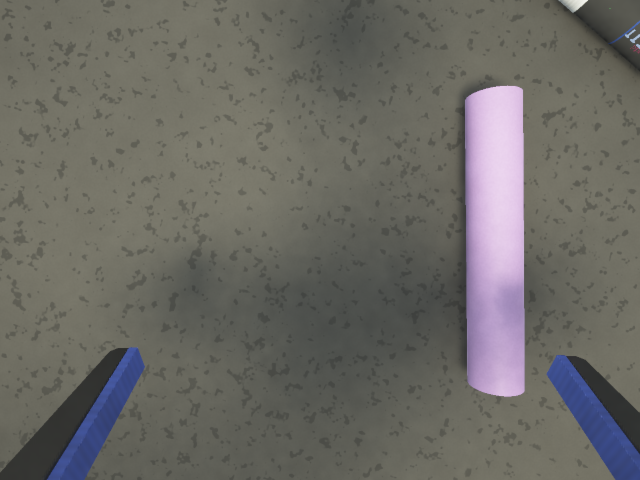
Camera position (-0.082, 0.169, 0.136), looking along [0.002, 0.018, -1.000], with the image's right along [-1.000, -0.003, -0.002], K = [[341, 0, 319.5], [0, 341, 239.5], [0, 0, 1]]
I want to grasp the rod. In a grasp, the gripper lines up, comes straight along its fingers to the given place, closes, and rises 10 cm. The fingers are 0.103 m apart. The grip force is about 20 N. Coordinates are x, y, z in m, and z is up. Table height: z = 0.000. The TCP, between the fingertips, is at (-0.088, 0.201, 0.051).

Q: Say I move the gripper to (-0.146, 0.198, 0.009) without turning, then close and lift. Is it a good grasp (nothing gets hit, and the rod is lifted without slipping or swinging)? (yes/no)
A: yes

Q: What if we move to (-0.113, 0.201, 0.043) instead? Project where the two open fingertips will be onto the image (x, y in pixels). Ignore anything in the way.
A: (248, 346) and (621, 353)

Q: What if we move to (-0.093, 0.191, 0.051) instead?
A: (161, 317) and (569, 324)
